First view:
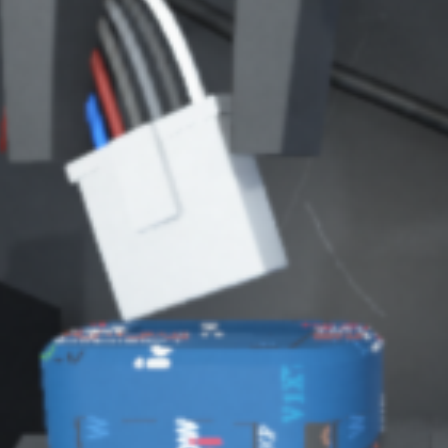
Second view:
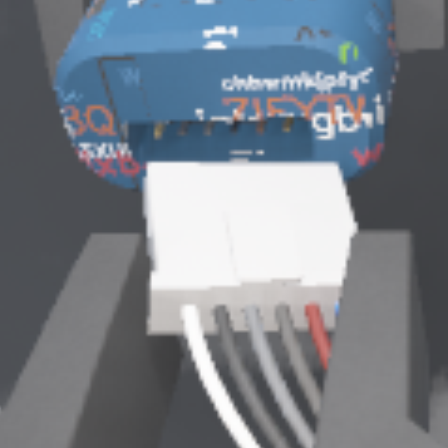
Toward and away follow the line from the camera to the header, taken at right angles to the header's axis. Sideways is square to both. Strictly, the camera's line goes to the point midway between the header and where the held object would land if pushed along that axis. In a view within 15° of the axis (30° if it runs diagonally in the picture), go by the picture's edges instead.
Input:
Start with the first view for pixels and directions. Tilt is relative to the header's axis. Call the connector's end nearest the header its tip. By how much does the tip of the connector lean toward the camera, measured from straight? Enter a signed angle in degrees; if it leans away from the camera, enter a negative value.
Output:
6°
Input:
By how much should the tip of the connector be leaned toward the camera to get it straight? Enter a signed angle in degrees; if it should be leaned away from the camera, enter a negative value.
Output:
-6°
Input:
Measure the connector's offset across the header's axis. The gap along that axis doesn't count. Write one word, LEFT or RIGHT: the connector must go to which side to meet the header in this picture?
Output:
RIGHT
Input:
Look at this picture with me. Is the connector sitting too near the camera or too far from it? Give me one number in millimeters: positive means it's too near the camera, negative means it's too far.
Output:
-4 mm
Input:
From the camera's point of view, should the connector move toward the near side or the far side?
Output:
Toward the near side.
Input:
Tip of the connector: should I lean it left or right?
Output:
Left.
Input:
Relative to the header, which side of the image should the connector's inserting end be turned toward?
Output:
Left
